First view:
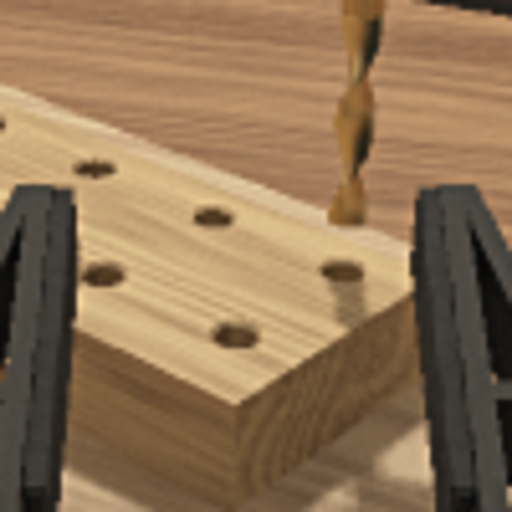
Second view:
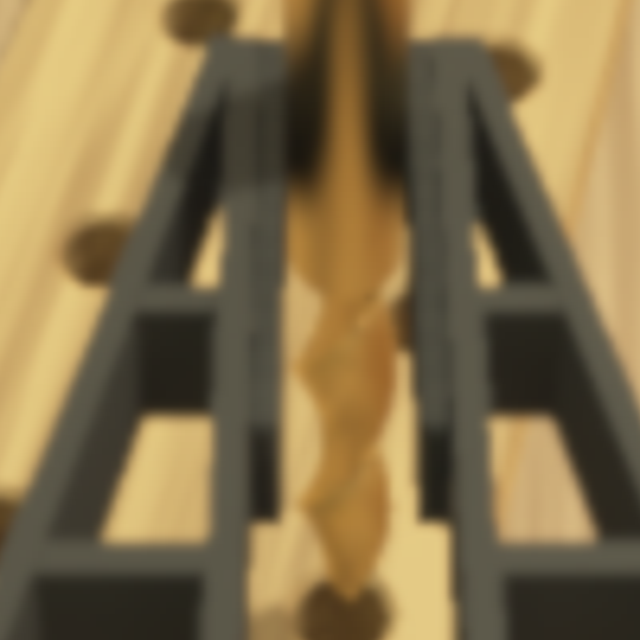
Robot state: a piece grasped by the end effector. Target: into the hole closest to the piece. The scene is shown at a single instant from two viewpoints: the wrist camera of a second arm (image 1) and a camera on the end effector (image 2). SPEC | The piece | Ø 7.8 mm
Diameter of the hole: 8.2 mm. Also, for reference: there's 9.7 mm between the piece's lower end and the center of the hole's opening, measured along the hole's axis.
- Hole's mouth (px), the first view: (343, 270)
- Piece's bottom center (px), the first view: (347, 223)
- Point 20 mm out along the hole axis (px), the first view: (351, 173)
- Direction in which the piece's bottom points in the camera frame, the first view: [-0.03, 0.86, 0.50]
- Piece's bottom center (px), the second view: (343, 556)
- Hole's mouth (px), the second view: (341, 614)
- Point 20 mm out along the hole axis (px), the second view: (342, 493)
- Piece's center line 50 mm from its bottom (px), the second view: (345, 177)
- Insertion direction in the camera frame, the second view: [0.00, 0.62, 0.79]
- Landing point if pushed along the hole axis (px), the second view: (342, 612)
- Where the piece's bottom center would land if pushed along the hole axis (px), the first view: (343, 269)

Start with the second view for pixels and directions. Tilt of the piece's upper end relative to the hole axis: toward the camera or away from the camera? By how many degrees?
0°

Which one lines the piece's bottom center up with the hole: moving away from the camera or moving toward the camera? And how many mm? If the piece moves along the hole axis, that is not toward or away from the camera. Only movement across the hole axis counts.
Toward, 0.1 mm

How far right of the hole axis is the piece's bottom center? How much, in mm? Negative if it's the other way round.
+0.1
